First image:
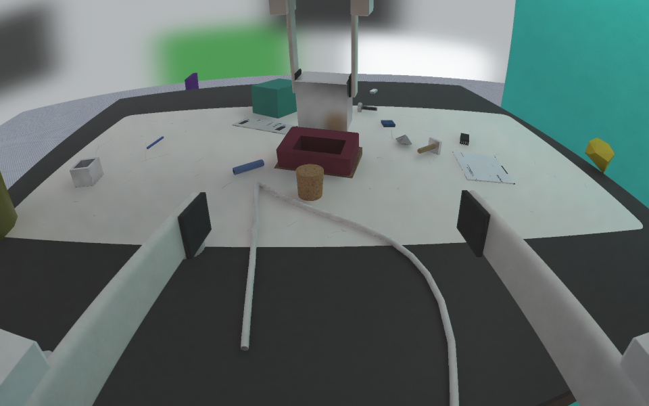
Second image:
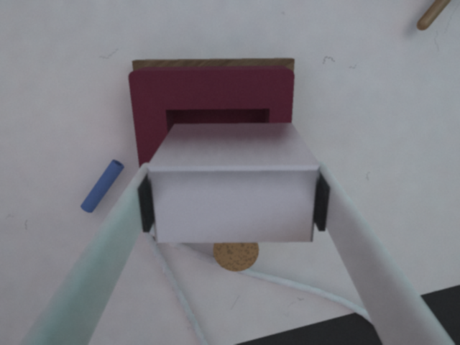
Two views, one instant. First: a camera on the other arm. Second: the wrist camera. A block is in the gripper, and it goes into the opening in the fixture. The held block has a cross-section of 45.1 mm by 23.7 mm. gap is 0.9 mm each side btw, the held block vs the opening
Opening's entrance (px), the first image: (319, 144)
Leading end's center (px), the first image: (325, 123)
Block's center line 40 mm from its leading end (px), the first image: (324, 83)
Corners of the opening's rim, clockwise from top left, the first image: (300, 135), (346, 140), (340, 154), (292, 149)
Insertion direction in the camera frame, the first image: [0.03, 0.74, 0.67]
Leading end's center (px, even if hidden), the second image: (233, 151)
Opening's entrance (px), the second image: (218, 136)
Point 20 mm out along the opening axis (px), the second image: (216, 150)
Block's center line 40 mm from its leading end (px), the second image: (233, 196)
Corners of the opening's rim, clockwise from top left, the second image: (165, 109), (269, 108), (267, 161), (170, 162)
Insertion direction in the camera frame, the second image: [0.01, -0.38, 0.92]
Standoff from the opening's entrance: 23.5 mm
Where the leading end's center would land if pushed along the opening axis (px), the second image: (233, 135)
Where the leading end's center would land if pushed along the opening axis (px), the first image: (326, 145)
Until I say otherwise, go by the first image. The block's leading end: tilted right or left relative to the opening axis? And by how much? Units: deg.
0°
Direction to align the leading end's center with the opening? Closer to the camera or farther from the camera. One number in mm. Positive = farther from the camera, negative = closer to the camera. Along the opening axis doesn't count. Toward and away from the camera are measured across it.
1.6
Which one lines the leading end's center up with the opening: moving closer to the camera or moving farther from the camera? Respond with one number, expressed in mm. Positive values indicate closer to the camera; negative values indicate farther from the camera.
-1.6
